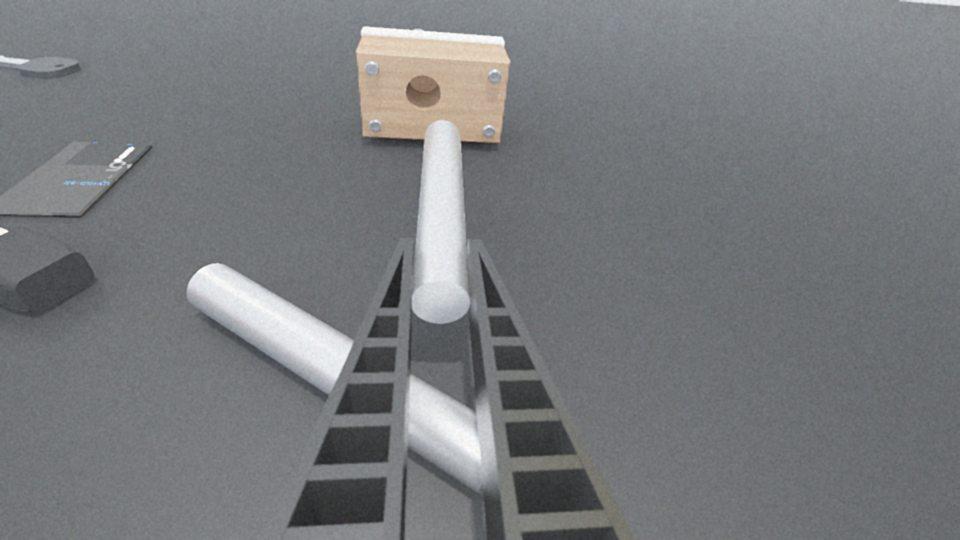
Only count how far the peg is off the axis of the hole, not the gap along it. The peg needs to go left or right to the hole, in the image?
Left

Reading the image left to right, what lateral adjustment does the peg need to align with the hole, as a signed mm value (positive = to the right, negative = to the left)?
-6.9 mm

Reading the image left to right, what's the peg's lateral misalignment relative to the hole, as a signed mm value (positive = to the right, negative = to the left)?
+6.9 mm

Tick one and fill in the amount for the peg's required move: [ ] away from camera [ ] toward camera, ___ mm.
Toward camera, 3.3 mm

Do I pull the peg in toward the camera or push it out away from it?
Pull it in toward the camera, 3.3 mm.

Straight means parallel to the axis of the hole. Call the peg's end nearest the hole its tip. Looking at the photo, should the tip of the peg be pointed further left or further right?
It should be pointed further left.

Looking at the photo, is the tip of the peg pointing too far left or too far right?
It's pointing too far right.
